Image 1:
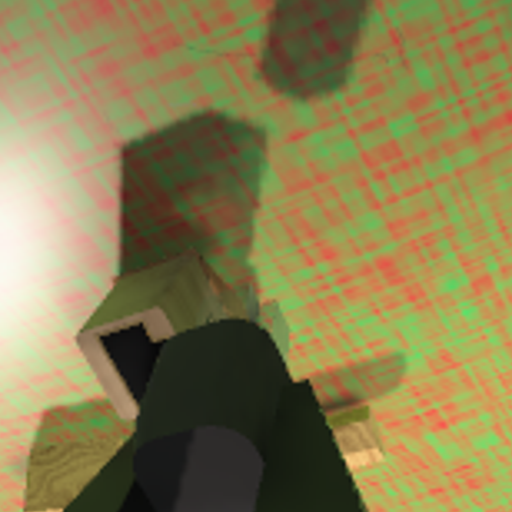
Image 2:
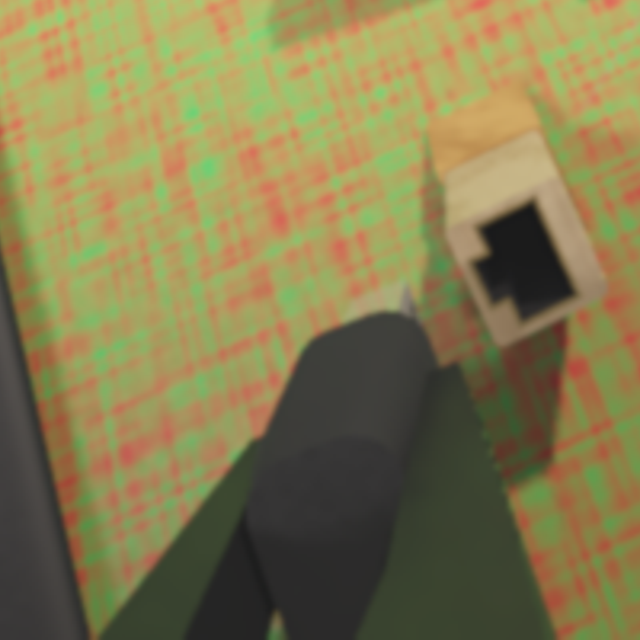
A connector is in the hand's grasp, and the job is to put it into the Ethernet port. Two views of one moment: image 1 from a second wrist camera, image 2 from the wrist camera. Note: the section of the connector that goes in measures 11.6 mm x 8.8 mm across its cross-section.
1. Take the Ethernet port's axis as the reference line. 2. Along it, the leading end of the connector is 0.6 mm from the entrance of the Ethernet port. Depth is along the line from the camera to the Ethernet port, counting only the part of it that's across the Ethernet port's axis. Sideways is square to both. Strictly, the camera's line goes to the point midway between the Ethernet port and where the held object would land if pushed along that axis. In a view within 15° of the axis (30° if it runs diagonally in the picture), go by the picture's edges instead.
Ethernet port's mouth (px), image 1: (140, 366)

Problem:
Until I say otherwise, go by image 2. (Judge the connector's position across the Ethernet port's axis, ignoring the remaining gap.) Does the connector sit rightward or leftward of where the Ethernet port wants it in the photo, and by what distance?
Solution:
Leftward, 15.4 mm

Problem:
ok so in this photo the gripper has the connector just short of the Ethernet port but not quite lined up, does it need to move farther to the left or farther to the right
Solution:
farther to the right

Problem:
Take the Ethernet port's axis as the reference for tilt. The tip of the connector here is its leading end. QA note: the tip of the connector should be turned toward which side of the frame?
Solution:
Left

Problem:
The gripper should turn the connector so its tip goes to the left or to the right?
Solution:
So the tip goes to the left.

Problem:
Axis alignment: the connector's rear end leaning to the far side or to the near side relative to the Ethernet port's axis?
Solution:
near side
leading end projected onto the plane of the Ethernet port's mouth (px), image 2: (397, 335)
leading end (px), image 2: (397, 337)
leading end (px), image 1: (244, 326)
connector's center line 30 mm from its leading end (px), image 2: (356, 502)
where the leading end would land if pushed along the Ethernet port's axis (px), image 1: (245, 324)
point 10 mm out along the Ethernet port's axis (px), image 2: (537, 299)

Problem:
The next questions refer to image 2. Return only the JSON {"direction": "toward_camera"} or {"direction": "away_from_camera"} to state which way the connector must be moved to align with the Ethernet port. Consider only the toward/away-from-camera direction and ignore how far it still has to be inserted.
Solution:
{"direction": "toward_camera"}

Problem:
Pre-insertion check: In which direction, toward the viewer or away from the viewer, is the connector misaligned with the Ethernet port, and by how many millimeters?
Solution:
Away from the viewer, 6.8 mm
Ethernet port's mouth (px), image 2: (527, 261)
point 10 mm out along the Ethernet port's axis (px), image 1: (120, 401)

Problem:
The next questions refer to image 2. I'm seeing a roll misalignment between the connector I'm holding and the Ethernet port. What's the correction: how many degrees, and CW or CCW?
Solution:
3.8° CCW

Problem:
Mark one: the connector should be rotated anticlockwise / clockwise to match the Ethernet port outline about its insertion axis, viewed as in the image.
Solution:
anticlockwise
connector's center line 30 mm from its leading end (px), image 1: (219, 459)

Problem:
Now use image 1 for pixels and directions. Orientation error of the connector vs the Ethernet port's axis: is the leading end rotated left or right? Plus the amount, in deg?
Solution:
left, 4.6 deg

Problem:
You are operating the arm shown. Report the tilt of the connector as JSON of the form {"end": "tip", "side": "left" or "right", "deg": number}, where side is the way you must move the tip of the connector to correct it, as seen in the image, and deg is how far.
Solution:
{"end": "tip", "side": "right", "deg": 4.6}
